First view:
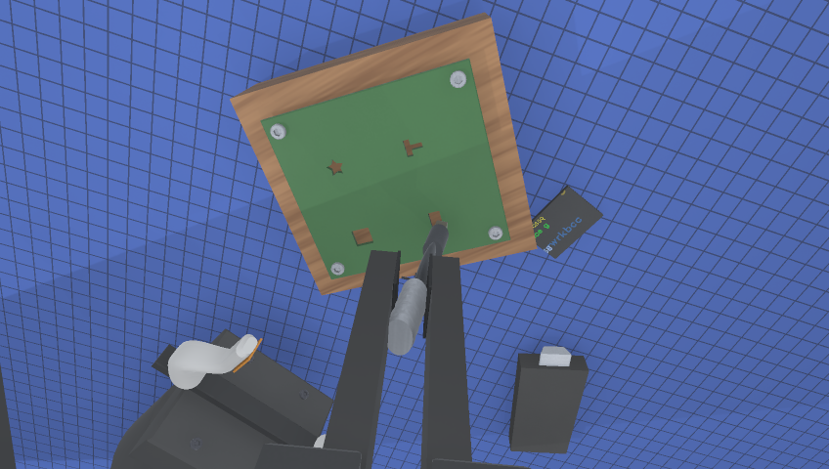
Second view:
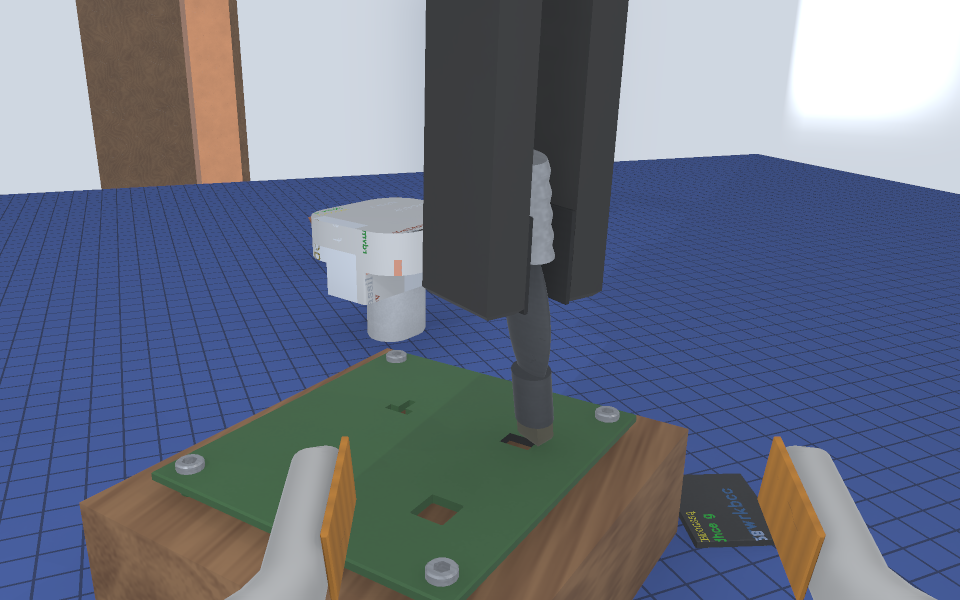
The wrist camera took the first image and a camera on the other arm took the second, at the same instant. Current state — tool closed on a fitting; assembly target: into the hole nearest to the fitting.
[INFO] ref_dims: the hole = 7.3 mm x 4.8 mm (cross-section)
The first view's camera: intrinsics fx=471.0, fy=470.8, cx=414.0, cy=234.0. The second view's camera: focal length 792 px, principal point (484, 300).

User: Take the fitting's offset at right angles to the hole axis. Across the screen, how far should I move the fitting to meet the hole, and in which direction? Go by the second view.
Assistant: 3.8 mm to the left
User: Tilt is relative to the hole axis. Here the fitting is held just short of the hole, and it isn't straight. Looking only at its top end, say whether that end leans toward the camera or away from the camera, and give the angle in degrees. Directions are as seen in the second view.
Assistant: Toward the camera, 10°
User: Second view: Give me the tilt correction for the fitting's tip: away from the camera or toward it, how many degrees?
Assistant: Toward the camera, 10°
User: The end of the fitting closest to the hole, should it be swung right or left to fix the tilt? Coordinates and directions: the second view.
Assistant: It should be swung left.
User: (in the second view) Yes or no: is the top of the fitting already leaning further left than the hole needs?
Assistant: yes
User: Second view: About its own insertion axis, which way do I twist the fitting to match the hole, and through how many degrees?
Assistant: Counterclockwise, through 21 degrees.
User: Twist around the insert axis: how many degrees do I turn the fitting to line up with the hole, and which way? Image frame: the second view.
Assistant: 21°, counterclockwise
